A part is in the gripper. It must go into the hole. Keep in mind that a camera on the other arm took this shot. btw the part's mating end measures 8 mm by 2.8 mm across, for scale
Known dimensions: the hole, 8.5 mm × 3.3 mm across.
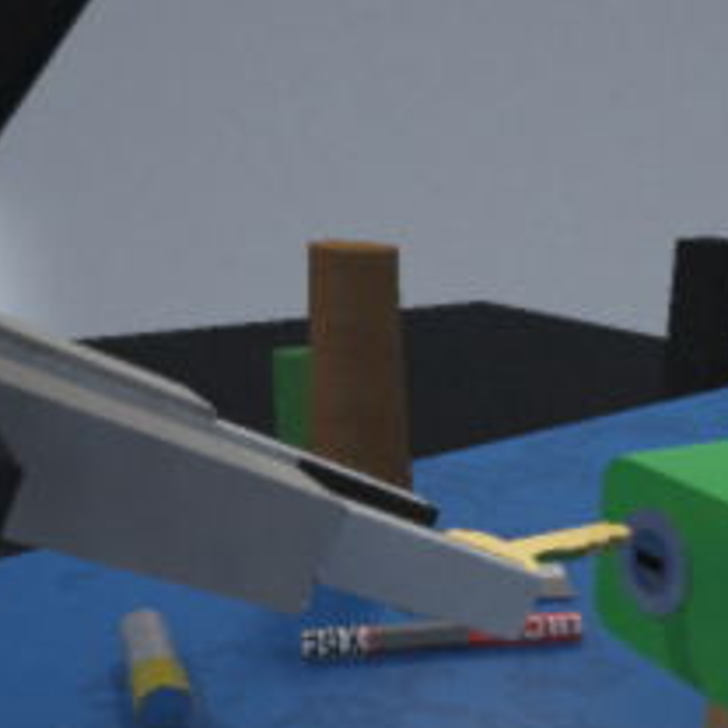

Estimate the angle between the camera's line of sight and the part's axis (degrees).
51.4

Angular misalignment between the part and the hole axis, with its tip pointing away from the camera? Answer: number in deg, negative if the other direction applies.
+2.2

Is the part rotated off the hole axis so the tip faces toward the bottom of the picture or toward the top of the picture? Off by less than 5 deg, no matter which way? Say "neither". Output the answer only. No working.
neither

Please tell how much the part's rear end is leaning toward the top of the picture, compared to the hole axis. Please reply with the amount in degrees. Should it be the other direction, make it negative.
-1.1

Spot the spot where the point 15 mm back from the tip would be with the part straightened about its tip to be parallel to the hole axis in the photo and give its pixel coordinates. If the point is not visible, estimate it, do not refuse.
(563, 545)

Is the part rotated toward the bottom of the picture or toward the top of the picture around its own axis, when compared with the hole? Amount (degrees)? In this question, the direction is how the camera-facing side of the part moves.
Hard to tell from this view: somewhere between 29.0 deg up and 6.0 deg down. A closer look or another angle would help.

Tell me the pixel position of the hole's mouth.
(650, 562)

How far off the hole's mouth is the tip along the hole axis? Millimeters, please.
6.3 mm

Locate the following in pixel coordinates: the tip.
(625, 533)

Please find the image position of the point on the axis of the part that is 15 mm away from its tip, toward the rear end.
(565, 546)
